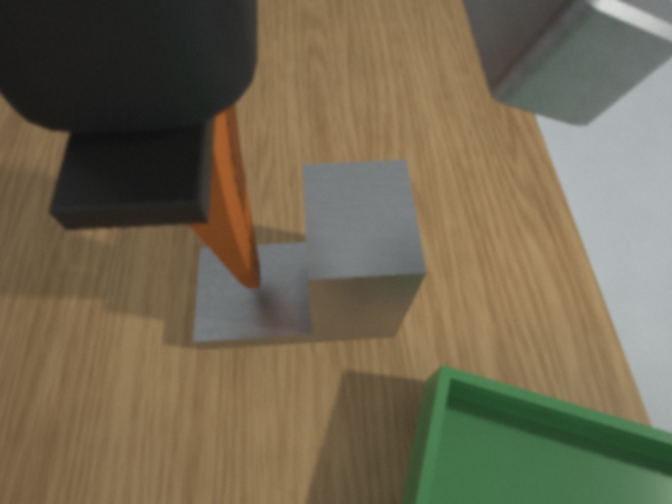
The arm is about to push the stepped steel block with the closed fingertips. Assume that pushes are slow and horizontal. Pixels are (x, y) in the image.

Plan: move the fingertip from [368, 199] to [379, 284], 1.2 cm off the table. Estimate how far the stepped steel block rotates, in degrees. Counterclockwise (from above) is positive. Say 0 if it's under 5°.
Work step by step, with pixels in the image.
In the image, it goes mostly down.
The center of mass is at [332, 268]. Projected to the push's height, it's at [332, 285].
The push's line passes right of the center of mass.
Pushing down, right of the center of mass, turns it clockwise.
Answer: -38
